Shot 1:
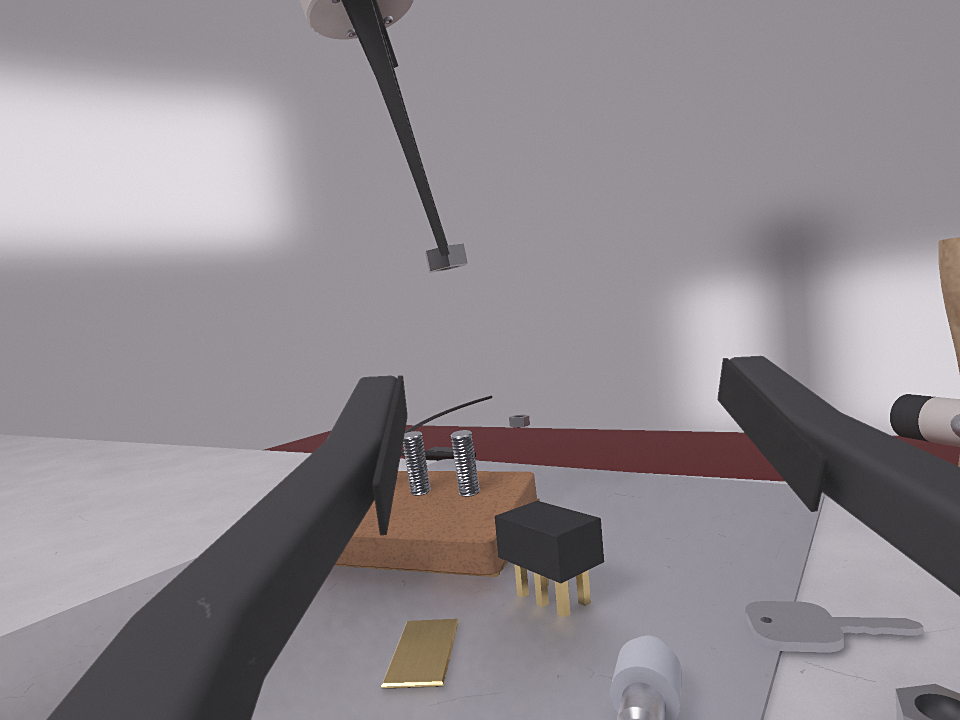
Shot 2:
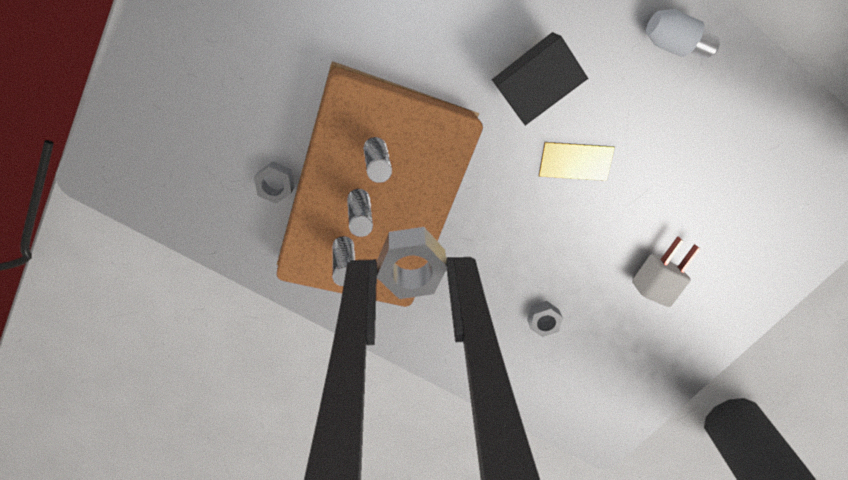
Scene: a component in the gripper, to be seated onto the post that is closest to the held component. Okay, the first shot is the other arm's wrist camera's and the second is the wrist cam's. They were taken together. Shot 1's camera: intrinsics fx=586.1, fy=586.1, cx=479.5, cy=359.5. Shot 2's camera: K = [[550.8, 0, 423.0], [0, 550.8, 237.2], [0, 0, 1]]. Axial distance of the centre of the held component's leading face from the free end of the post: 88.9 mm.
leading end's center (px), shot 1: (448, 268)
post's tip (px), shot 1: (461, 433)
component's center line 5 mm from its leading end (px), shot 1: (446, 258)
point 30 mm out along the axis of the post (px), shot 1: (453, 379)
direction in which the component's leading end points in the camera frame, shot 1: [0.20, 0.98, 0.09]
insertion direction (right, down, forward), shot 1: [0.13, 0.98, 0.18]
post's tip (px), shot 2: (379, 171)
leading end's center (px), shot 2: (411, 253)
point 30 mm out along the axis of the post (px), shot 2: (384, 197)
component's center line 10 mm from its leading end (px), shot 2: (412, 272)
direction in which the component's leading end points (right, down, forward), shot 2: [-0.05, -0.54, 0.84]
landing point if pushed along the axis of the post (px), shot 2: (388, 159)
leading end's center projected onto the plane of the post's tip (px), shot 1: (471, 434)
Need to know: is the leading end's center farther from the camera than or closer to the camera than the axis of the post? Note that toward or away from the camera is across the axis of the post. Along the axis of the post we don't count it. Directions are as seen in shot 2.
closer
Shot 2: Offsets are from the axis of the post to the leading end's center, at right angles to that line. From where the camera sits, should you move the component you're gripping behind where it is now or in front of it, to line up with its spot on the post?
Behind
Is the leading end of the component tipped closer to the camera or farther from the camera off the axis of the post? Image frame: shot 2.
closer
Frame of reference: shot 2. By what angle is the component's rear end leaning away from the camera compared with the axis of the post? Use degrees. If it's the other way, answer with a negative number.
+3
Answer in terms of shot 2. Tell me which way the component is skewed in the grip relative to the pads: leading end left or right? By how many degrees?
0 degrees
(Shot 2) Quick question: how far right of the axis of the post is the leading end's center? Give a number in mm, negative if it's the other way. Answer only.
+5.1
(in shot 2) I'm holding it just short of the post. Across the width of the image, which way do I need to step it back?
To the left.
